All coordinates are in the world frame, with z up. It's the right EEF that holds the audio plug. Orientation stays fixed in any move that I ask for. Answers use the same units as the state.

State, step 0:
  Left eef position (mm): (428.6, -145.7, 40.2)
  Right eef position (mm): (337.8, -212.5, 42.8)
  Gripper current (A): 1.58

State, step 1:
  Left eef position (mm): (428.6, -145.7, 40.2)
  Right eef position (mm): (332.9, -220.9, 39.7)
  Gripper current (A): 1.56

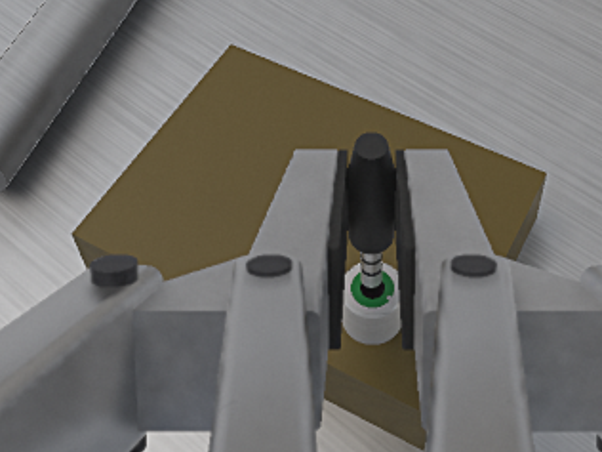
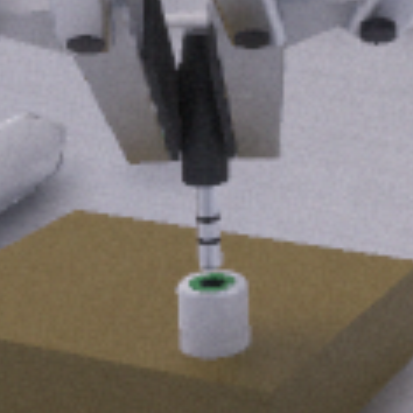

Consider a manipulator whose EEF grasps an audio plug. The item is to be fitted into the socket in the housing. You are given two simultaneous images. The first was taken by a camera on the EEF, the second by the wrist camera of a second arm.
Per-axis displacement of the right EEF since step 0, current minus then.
(-4.9, -8.4, -3.1)

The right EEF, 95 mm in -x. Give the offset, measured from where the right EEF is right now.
(-95.0, 0.0, 0.0)

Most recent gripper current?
1.56 A

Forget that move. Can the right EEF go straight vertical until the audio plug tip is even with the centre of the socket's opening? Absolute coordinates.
(332.9, -220.9, 37.3)
